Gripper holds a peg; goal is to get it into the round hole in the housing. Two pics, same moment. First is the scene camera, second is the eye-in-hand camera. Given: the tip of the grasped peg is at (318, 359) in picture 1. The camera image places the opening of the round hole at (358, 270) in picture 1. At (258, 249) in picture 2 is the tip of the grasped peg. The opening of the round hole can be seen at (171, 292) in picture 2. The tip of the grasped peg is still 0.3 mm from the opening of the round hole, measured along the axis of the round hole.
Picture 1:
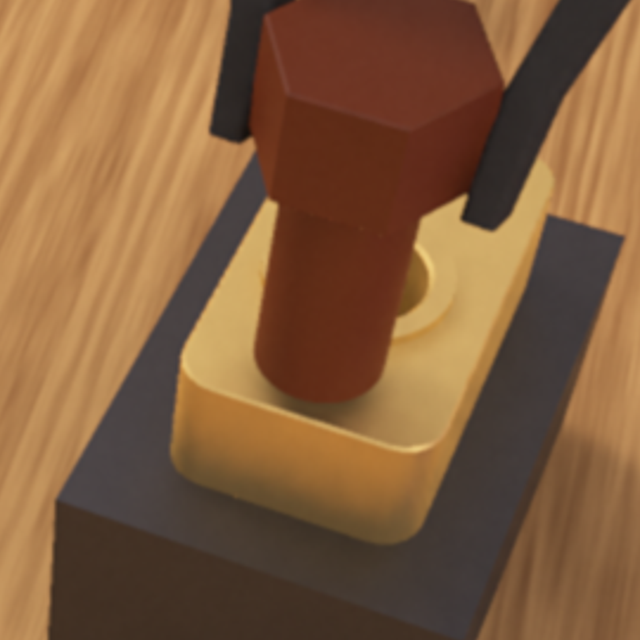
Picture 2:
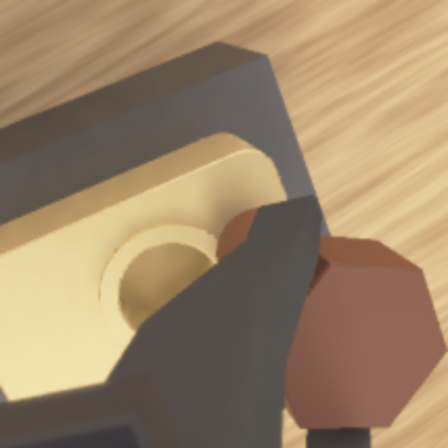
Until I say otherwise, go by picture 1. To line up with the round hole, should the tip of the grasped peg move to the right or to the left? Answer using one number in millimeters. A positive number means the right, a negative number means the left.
+4.4
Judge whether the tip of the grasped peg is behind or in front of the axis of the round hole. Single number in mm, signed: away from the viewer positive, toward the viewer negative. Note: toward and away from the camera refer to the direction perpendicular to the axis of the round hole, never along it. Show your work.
Picture 1: tip at (318, 359), round hole at (358, 270)
Picture 2: tip at (258, 249), round hole at (171, 292)
Let g be the gap along the axis, d the offset away from picture 1's camera, and s the offset to the right in picture 1
s ≈ -4.4 mm
In picture 1 it looks -18.1 mm out along the axis: 0.73 g + 0.68 d = -18.1
In picture 2 it looks 27.2 mm across the axis (right is positive): -1.0 d - 0.1 s = 27.2
Solving: g = 0.1 mm, d = -26.8 mm
Final answer: -26.8
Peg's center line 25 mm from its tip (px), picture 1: (337, 265)
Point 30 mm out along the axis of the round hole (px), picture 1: (382, 154)
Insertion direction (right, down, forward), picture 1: [0.01, 0.60, 0.80]
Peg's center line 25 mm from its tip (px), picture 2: (286, 276)
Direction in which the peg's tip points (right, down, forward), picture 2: [-0.36, -0.30, 0.89]
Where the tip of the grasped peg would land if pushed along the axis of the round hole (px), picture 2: (258, 249)
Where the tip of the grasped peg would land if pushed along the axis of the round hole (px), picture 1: (318, 360)
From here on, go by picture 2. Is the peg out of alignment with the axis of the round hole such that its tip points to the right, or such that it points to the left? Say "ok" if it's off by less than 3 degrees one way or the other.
ok
